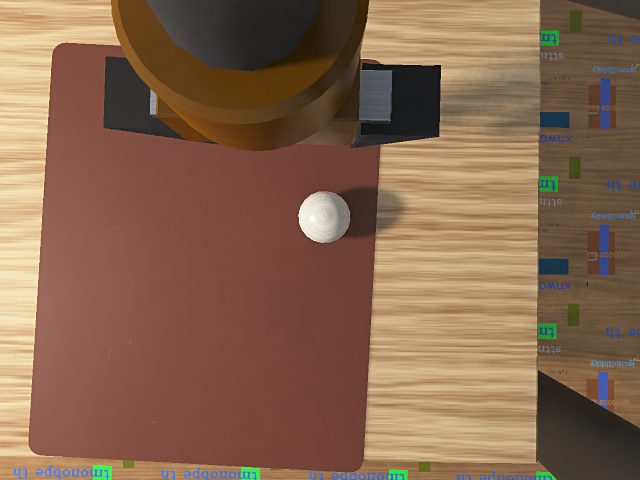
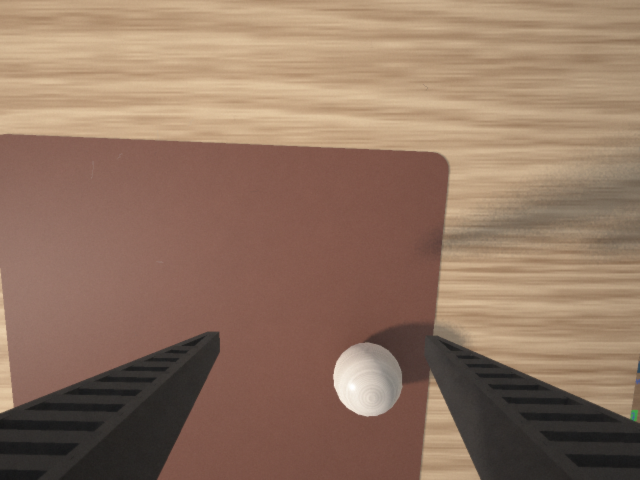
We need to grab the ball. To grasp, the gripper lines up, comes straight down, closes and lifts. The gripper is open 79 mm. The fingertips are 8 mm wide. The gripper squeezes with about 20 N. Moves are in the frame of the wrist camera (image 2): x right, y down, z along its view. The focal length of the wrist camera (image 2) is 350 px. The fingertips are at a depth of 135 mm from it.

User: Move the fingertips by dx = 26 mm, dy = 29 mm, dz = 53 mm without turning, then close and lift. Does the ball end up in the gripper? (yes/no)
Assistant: yes
